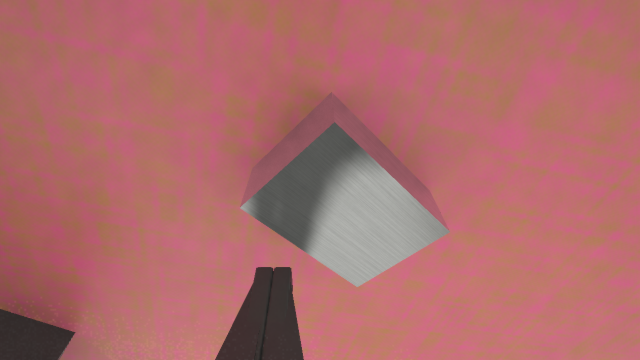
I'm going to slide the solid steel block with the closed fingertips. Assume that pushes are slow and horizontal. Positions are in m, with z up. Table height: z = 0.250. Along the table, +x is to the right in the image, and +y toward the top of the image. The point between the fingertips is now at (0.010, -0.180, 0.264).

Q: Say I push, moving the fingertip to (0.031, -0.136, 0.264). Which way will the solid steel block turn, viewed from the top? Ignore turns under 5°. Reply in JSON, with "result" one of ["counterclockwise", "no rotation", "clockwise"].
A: {"result": "clockwise"}
